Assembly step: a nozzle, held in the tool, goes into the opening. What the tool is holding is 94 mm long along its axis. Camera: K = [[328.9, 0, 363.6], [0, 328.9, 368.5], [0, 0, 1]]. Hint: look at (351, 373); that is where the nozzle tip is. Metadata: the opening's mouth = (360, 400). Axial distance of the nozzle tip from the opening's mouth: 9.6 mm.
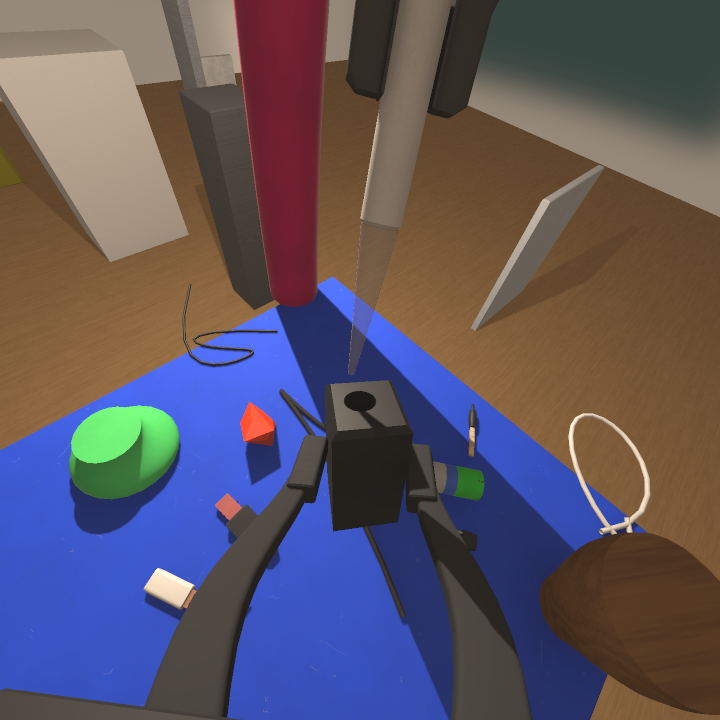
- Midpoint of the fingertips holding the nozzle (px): (404, 104)
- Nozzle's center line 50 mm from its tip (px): (381, 217)
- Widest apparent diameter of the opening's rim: 33 px
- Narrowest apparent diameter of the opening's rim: 20 px
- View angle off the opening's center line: 51.1°
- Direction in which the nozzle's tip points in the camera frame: [-0.19, 0.86, 0.47]
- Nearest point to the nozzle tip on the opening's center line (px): (361, 378)
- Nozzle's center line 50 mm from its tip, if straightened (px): (355, 215)
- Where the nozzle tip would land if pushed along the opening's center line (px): (350, 395)
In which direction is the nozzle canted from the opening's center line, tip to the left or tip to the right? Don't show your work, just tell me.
Left
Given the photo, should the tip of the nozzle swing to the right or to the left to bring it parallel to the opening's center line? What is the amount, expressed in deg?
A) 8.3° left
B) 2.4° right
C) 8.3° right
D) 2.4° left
C
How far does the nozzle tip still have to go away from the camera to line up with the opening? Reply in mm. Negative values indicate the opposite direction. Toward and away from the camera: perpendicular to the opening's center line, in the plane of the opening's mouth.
-2.7
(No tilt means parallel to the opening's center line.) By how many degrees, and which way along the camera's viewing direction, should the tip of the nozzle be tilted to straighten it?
4.9° away from the camera
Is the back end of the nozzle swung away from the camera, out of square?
Yes
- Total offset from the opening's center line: 4.4 mm
